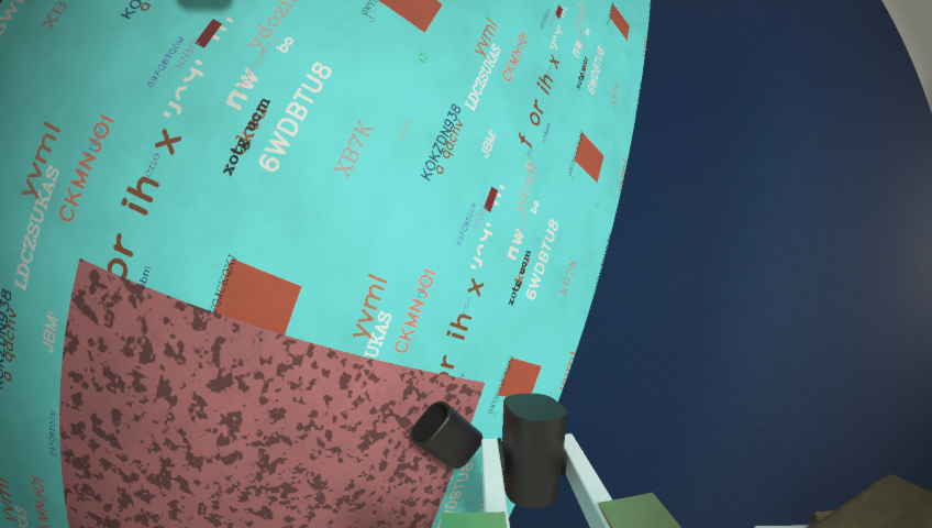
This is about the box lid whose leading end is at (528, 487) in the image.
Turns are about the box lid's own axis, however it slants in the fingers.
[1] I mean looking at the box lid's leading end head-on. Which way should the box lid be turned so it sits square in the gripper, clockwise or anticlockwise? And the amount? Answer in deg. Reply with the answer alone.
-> Anticlockwise, 10 degrees

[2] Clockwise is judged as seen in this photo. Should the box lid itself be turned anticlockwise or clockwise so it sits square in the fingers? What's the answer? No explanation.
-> Clockwise

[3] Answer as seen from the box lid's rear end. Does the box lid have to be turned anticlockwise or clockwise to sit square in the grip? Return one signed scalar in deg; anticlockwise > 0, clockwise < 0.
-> -10

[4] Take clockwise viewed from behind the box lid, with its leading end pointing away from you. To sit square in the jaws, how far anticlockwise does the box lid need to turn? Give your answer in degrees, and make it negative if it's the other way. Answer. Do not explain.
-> -10
